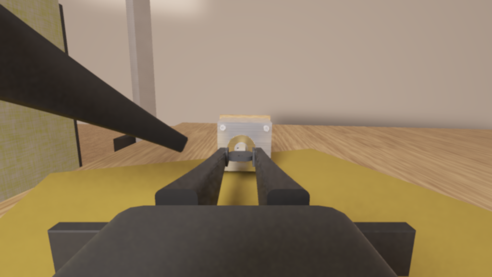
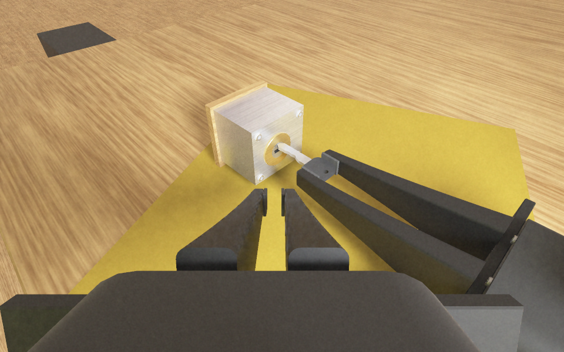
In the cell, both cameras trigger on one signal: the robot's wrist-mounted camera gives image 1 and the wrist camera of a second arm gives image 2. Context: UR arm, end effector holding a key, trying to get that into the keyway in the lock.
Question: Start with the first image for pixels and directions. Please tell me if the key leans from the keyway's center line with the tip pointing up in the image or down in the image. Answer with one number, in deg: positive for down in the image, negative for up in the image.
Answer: 0
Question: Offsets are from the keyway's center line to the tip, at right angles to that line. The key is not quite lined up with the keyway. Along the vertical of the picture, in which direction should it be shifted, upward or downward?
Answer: Downward
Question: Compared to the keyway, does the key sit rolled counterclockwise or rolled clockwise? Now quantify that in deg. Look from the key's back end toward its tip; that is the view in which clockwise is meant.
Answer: Unclear from this view: probably between 20° clockwise and 10° counterclockwise. A closer look or another angle would help.
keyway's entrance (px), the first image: x=241, y=149
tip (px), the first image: x=241, y=144
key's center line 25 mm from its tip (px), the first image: x=240, y=150
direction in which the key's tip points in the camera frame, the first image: [0.00, -0.20, 0.98]
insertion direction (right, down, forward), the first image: [0.00, -0.20, 0.98]
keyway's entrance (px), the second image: x=278, y=149
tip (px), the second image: x=278, y=145
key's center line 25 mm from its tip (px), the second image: x=301, y=159
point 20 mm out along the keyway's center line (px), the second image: x=296, y=161
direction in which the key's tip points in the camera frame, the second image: [-0.71, -0.47, 0.53]
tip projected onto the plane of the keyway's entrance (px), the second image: x=278, y=145
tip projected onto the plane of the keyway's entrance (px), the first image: x=241, y=144
